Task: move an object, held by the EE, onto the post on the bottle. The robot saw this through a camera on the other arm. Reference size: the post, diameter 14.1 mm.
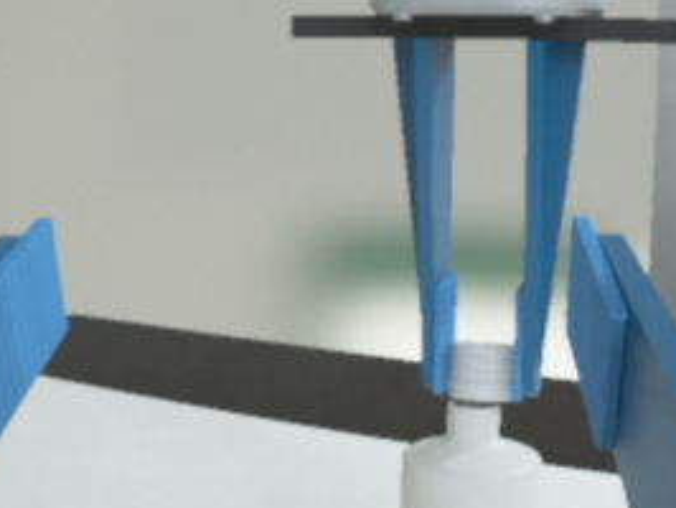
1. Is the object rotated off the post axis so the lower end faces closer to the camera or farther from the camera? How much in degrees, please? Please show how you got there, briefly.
If it were straight, the object would be seen about 77° from end-on
It's seen about 83° from end-on
Its rear end leans 83 - 77 = 6° farther from the camera, so its lower end points closer to the camera
So: Closer, 6°
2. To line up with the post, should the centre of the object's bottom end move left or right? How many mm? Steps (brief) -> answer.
Lower end at (482, 397), post at (474, 402)
Gap along the axis ≈ 2.2 mm
Pushed straight on, it lands at (482, 404)
Its miss has a component of 8.5 px right
Scale that way ≈ 3.66 px/mm
Offset = 8.5 / 3.66 = 2.3 mm
So: Left, 2.3 mm
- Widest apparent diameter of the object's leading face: 69 px
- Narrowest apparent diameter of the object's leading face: 8 px
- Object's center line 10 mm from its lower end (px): (485, 360)
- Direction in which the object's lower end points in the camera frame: [-0.06, 1.00, -0.01]
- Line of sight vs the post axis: 77°
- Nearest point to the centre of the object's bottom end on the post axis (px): (474, 395)
